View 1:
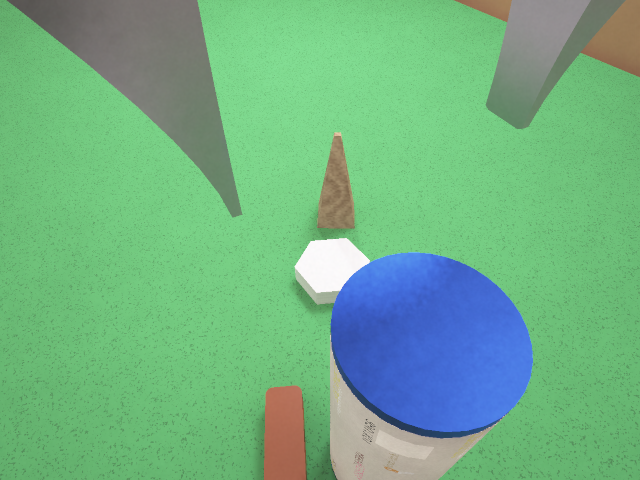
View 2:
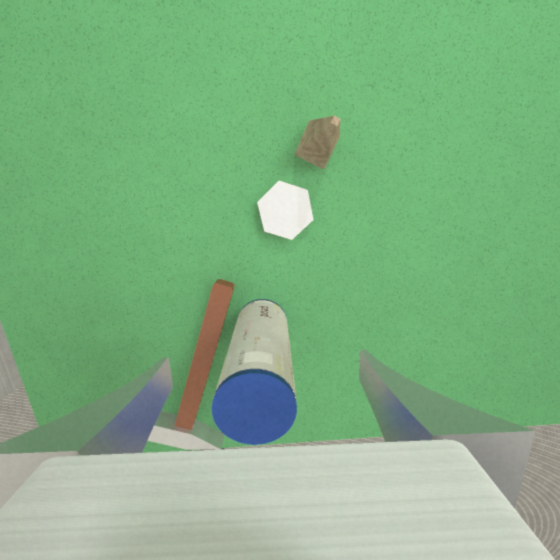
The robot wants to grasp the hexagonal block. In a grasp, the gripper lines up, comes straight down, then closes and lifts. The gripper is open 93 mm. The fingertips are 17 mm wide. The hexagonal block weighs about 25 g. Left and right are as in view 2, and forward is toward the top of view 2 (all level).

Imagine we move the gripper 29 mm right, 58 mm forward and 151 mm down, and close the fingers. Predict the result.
It's held firmly, and lifts cleanly.

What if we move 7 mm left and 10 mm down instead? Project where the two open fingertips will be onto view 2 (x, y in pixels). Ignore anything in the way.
(163, 360) and (339, 354)

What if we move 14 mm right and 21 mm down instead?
(209, 349) and (372, 343)

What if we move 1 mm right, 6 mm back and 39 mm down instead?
(194, 344) and (341, 338)

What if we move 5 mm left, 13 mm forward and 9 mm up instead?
(149, 358) and (356, 350)
